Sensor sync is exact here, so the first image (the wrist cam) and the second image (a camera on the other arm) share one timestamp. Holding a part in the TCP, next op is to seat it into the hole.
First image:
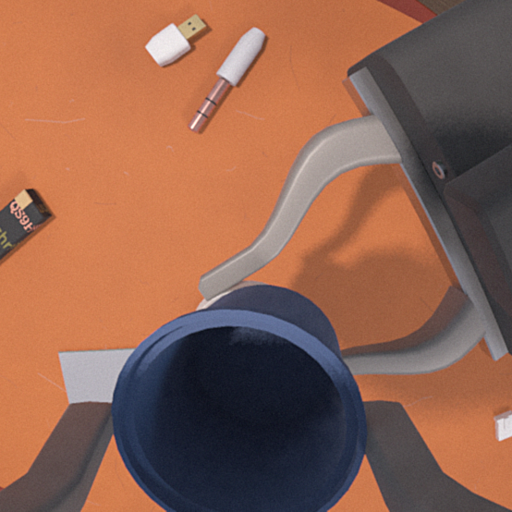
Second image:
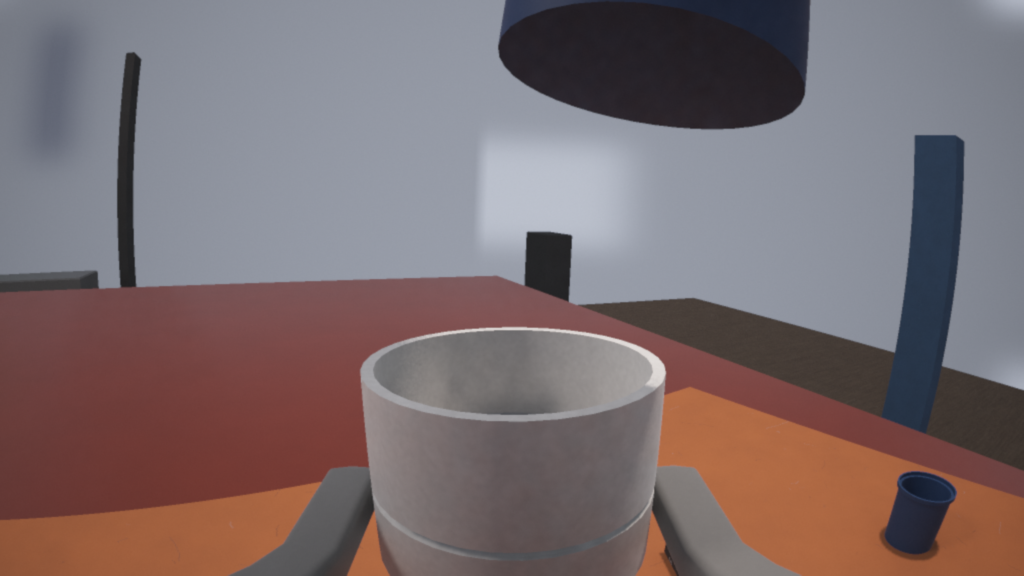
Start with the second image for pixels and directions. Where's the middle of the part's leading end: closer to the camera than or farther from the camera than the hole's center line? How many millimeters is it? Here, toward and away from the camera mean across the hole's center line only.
Closer, 8.4 mm

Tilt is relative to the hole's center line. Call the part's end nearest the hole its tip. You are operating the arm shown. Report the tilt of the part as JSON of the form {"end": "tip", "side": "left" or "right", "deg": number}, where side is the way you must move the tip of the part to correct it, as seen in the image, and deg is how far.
{"end": "tip", "side": "right", "deg": 9}

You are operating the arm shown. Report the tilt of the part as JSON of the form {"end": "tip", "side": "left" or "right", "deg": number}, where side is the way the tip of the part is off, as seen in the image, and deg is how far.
{"end": "tip", "side": "left", "deg": 9}

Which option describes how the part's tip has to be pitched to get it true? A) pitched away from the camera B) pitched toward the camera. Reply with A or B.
A

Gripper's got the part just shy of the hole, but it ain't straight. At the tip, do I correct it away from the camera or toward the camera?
Away

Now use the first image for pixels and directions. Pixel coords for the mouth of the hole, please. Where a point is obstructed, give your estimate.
(249, 368)

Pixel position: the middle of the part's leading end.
(264, 358)

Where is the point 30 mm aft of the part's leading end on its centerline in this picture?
(234, 433)

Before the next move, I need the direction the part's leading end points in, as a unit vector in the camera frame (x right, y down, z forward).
[0.21, -0.10, 0.97]

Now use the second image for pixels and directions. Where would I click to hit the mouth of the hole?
(512, 361)

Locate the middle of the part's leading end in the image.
(650, 79)

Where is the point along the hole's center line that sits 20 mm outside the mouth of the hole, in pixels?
(512, 178)

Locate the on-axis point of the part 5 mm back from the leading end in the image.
(656, 31)

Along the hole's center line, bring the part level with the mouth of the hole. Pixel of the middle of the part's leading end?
(643, 390)

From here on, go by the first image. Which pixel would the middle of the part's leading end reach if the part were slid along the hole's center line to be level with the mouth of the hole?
(257, 309)

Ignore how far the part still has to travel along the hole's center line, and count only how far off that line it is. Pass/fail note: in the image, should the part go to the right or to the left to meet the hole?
To the left

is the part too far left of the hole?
no
